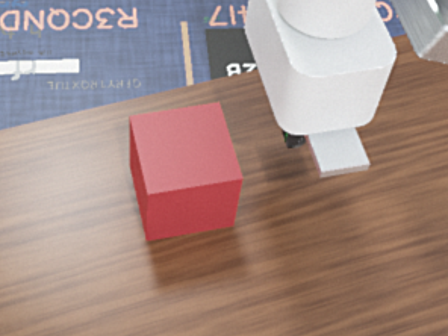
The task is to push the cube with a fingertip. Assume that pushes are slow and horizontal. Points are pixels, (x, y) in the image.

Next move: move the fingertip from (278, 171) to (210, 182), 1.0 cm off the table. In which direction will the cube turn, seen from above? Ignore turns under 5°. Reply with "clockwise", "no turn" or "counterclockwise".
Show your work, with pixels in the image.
In the image, it goes mostly left.
The center of mass is at (182, 171). Projected to the push's height, it's at (181, 186).
The push's line passes through the center of mass.
Pushing left, through the center of mass, slides it with almost no turn.
Answer: no turn
